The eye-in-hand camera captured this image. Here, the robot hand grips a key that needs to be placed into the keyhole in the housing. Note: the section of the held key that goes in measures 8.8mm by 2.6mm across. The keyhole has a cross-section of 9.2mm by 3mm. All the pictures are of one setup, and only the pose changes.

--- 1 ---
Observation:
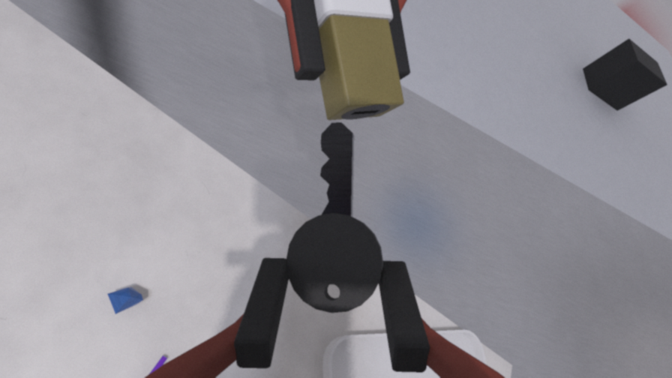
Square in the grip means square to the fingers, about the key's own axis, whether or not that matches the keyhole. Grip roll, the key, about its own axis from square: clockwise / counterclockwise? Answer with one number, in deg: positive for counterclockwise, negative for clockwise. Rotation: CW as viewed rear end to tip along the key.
+11.9
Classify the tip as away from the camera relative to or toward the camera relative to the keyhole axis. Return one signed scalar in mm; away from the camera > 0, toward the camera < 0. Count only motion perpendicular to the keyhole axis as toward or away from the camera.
-11
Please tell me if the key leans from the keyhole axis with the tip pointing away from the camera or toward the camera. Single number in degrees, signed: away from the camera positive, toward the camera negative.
+6.6
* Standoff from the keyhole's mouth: 4 mm

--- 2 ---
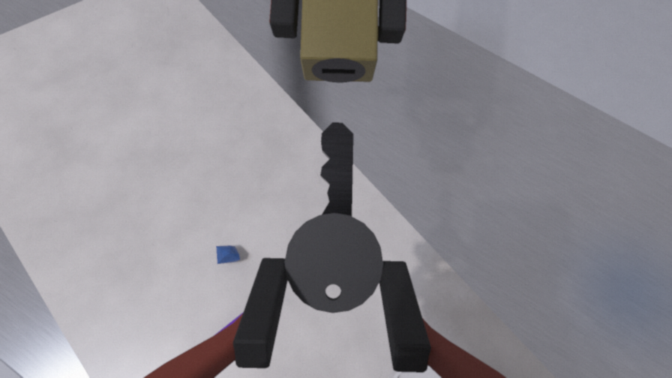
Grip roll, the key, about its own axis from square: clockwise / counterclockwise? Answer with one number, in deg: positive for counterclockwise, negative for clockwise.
0.0
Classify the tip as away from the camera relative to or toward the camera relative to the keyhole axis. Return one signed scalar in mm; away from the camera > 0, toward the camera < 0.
0
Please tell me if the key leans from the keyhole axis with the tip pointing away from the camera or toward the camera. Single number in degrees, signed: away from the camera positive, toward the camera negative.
0.0
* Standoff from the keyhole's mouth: 15 mm

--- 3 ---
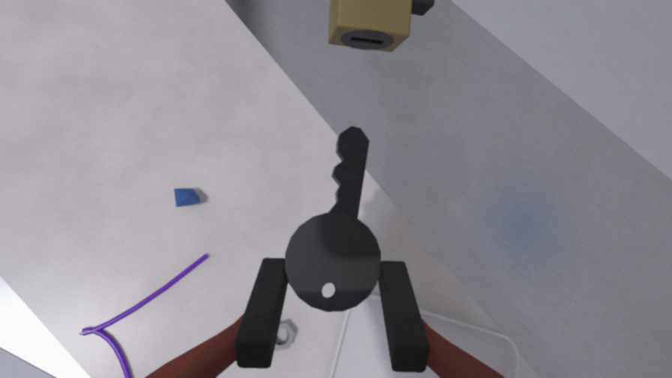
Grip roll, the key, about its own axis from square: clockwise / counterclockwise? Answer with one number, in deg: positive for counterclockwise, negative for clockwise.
-11.6
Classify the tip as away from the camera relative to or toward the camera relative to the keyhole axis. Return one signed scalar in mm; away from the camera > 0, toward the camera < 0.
-1
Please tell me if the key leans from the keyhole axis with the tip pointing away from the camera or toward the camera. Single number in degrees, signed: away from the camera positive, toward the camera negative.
+14.6
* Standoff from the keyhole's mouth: 24 mm

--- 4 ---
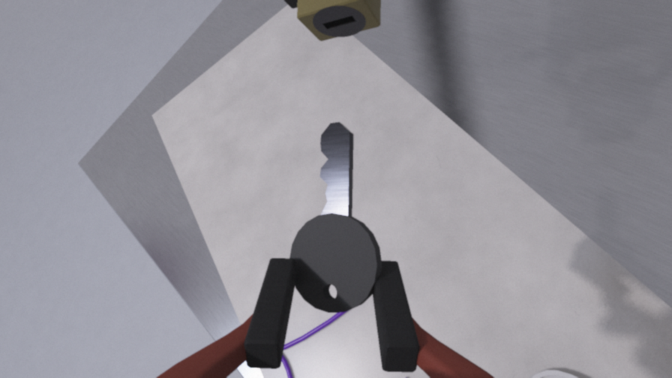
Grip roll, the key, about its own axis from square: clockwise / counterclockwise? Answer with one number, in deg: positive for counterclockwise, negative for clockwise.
+26.9
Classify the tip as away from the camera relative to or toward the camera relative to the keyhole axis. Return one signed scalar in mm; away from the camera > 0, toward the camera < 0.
0
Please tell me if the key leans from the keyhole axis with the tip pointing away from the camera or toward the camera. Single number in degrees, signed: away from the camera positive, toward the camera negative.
0.0
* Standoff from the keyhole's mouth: 29 mm

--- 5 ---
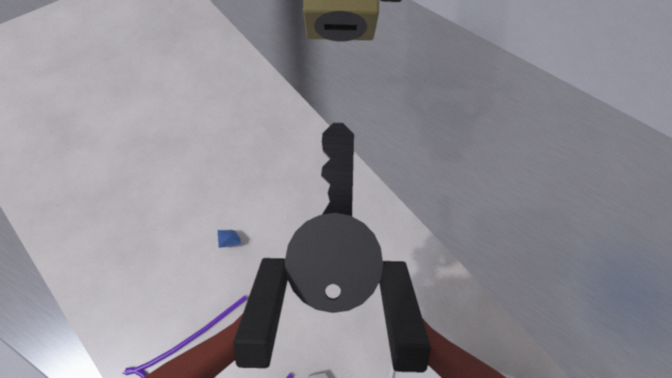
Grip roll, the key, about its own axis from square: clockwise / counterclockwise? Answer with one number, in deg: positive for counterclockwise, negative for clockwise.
0.0
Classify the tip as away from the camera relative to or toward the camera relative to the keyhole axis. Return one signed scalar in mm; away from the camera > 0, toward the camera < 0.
0
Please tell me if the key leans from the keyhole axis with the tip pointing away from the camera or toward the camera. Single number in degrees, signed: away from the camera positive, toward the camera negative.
+0.3
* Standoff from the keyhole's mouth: 28 mm

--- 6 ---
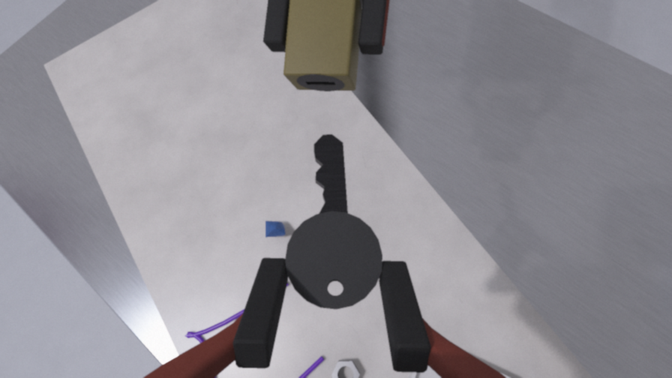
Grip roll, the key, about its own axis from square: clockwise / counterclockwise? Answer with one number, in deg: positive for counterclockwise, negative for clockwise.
+0.3
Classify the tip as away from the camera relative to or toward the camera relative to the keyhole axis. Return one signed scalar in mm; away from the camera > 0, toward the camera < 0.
-2
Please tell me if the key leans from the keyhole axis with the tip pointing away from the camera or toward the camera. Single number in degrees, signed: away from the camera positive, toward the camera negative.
+20.6
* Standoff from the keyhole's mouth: 17 mm
